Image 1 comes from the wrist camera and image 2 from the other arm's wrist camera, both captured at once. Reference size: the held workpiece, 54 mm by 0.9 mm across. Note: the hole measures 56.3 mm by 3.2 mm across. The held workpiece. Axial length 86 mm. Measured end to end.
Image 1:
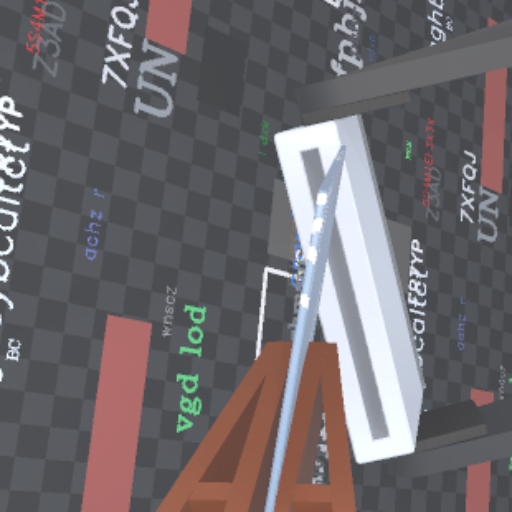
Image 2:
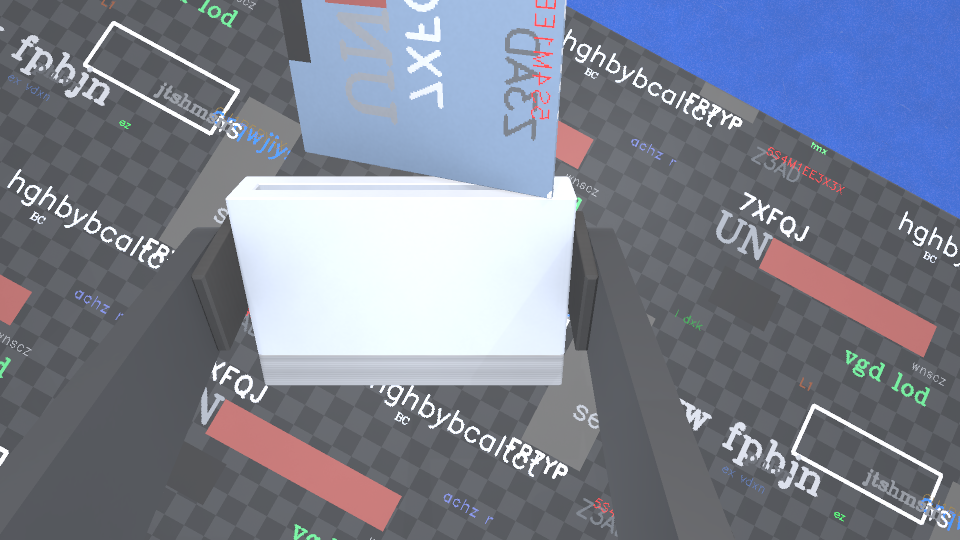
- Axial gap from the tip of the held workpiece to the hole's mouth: 1 mm

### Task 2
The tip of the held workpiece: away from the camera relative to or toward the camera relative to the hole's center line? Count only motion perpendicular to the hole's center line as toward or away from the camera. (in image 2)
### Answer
Away
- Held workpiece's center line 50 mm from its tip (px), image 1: x=302, y=358
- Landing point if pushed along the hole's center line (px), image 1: x=320, y=288
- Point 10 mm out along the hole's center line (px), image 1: x=339, y=310
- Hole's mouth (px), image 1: x=345, y=298

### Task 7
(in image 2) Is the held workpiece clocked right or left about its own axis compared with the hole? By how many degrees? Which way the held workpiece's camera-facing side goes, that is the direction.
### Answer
Left, 23°

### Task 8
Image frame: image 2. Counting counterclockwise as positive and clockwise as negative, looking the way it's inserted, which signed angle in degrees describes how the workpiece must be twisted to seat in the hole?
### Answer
23°
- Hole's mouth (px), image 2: x=404, y=186
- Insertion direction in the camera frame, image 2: [0.00, 0.87, 0.49]

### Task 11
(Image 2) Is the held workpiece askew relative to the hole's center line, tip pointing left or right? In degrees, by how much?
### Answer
Right, 1°
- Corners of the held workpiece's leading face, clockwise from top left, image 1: x=340, y=152, x=345, y=153, x=299, y=421, x=294, y=421
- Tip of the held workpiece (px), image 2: x=420, y=173
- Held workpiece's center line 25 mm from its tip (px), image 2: x=411, y=41

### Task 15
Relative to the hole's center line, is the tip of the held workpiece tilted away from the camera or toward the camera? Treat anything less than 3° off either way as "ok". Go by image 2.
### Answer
Away

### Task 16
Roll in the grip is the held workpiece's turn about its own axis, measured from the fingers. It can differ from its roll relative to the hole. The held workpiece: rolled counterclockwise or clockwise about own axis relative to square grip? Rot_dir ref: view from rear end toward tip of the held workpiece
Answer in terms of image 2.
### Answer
Clockwise
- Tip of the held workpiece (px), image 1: x=319, y=289
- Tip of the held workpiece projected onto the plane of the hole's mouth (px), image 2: x=420, y=178

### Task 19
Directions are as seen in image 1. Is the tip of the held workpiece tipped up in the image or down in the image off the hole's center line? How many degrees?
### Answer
Down, 1°

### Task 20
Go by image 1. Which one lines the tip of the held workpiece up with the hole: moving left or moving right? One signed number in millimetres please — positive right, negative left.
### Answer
5

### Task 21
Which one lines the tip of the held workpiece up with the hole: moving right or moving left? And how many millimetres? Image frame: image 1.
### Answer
Right, 5 mm
